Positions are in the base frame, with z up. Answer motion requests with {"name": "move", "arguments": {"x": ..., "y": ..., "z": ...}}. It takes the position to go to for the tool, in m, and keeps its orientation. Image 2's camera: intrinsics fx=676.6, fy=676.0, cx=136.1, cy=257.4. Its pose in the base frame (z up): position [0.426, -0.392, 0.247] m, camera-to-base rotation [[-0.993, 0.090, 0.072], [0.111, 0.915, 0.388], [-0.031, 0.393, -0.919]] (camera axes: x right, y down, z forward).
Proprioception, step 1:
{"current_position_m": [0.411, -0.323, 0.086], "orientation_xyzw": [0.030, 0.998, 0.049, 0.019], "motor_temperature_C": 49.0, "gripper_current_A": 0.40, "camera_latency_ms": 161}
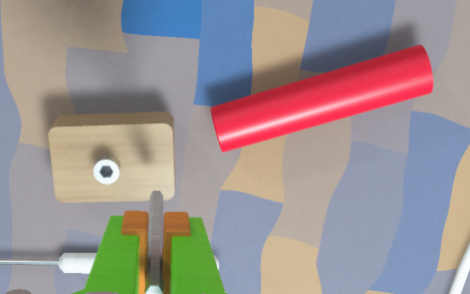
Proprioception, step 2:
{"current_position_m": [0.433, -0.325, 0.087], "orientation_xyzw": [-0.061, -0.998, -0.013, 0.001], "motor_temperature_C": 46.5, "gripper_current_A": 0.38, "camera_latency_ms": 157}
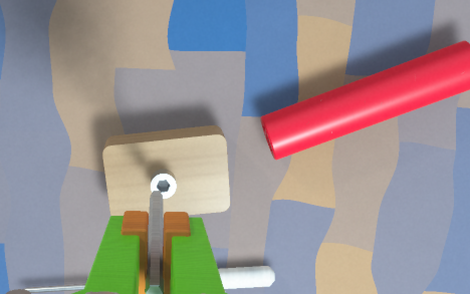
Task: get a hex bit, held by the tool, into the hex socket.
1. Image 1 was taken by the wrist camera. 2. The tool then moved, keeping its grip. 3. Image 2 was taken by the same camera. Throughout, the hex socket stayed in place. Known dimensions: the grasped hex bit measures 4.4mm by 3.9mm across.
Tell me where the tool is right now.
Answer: [0.433, -0.325, 0.087]

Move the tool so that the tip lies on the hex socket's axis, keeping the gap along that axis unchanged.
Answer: {"name": "move", "arguments": {"x": 0.431, "y": -0.325, "z": 0.087}}
